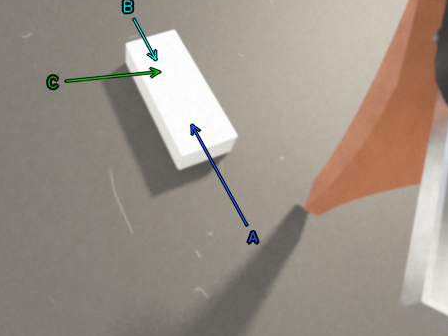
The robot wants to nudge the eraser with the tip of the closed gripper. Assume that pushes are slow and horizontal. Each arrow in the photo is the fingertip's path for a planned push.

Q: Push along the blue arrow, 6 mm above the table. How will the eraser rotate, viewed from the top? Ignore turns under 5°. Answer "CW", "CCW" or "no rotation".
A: no rotation
